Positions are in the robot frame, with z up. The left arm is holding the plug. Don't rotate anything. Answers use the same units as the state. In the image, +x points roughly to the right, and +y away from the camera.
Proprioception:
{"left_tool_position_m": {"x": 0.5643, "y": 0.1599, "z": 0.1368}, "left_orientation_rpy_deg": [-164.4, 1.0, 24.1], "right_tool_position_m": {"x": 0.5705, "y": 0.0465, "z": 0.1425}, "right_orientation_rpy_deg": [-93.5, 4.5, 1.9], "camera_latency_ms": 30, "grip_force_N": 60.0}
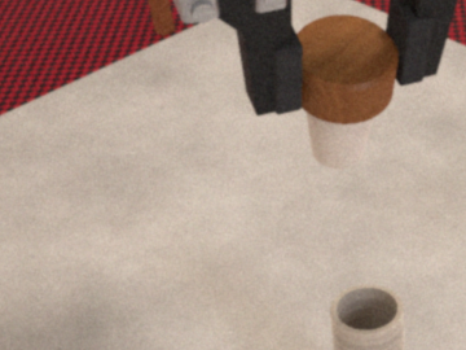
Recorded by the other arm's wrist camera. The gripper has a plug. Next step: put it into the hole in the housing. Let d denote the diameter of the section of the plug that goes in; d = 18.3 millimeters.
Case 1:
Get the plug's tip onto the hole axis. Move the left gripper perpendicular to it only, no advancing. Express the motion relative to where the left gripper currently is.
{"x": 0.0063, "y": -0.0058, "z": 0.0000}
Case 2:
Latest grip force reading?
60.0 N
